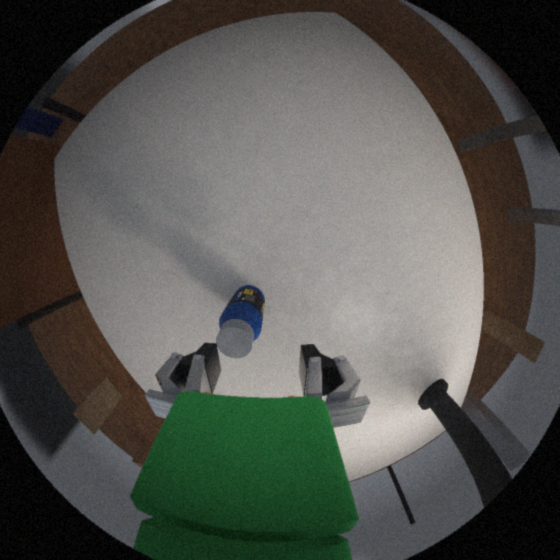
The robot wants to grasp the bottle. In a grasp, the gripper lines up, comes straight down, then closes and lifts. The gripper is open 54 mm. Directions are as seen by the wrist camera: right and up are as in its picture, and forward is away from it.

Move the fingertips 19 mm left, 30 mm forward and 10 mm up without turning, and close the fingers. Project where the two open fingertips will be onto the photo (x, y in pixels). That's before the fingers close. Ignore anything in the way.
(207, 330) and (272, 332)

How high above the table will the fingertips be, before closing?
84 mm

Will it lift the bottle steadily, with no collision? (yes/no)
yes
